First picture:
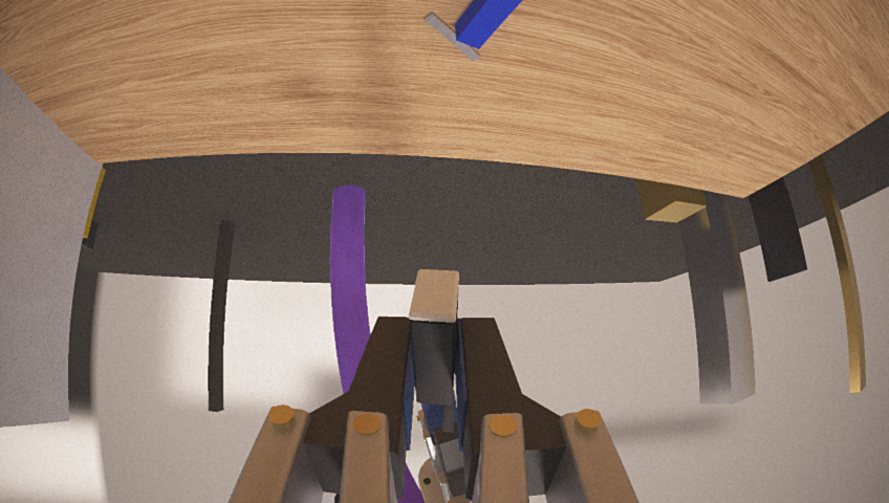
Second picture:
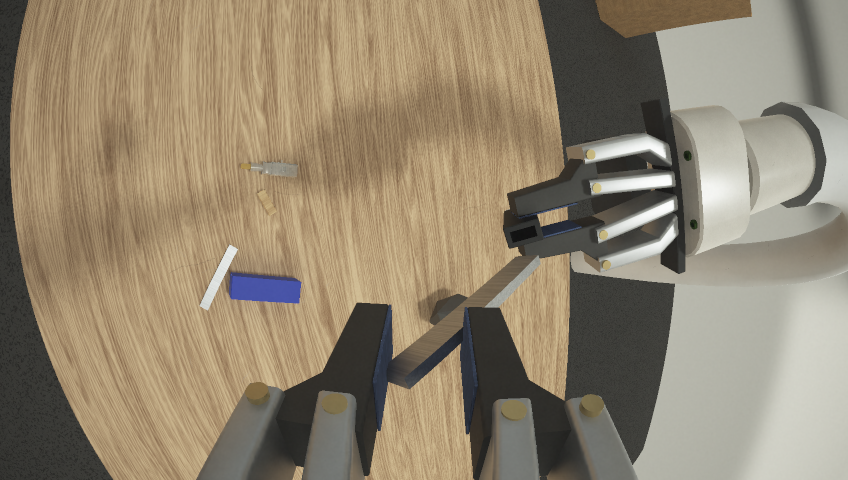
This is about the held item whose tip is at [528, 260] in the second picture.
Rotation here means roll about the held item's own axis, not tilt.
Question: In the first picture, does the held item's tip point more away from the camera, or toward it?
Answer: toward

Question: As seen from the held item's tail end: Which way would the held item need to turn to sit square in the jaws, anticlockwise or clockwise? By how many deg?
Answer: clockwise, 27°

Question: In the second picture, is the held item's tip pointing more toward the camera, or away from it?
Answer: away

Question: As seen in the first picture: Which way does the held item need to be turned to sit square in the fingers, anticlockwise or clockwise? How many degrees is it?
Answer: anticlockwise, 27°

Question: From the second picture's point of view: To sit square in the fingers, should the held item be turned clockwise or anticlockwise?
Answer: clockwise
